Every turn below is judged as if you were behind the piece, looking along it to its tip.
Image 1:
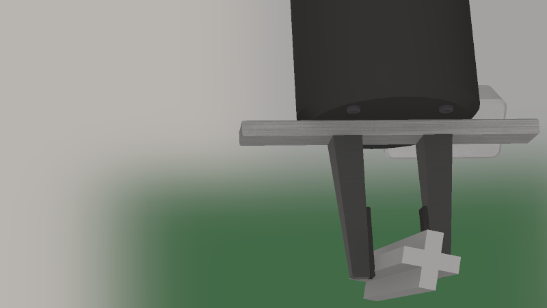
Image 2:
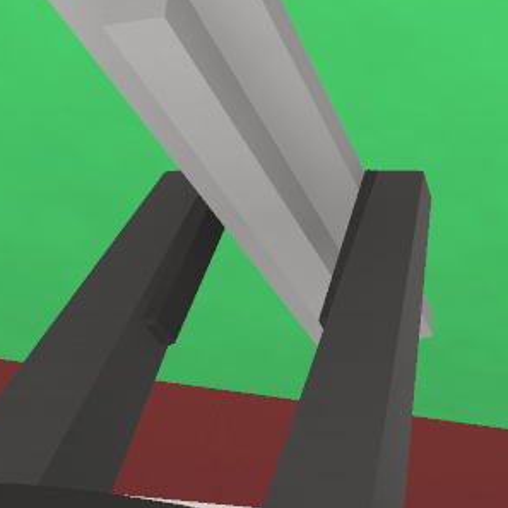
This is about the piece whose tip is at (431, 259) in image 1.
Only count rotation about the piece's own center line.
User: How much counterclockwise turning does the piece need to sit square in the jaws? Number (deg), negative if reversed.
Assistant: -12
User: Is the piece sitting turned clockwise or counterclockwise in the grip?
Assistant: Counterclockwise
